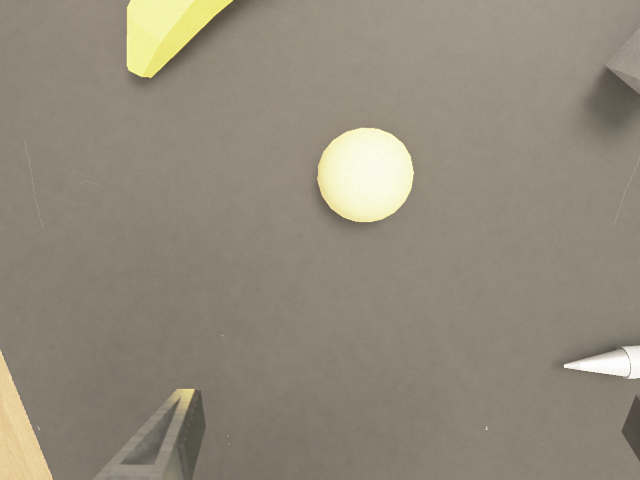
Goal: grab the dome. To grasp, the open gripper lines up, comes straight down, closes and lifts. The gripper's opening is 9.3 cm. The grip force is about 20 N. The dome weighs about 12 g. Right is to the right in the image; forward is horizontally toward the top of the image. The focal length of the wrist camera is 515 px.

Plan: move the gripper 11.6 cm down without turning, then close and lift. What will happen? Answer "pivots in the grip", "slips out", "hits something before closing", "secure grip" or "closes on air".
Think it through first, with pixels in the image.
Open fingertips: (262, 196) and (484, 197)
Their height above the table: 1.7 cm
Way in: clear.
The fingers overlap it by 0.5 cm from their tips.
They meet a corner or a slope.
That's too steep for friction to hold.
Answer: slips out
